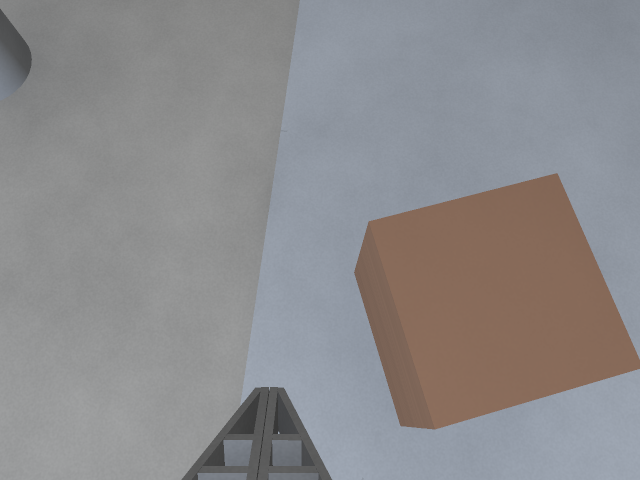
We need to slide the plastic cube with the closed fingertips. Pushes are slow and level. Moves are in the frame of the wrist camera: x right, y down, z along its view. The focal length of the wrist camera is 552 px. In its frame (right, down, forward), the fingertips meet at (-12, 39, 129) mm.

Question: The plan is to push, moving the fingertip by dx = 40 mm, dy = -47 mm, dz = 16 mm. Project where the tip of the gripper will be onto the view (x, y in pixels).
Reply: (429, 210)

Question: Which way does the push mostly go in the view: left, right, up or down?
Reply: up

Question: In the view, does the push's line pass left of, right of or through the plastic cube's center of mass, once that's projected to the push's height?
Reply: Left of it

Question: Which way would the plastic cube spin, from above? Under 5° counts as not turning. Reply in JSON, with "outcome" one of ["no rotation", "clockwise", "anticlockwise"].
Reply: {"outcome": "clockwise"}

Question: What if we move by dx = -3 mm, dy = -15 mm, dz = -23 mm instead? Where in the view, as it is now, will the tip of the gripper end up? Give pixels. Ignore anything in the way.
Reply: (242, 363)

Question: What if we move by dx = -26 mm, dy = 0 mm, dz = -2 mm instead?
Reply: (154, 409)
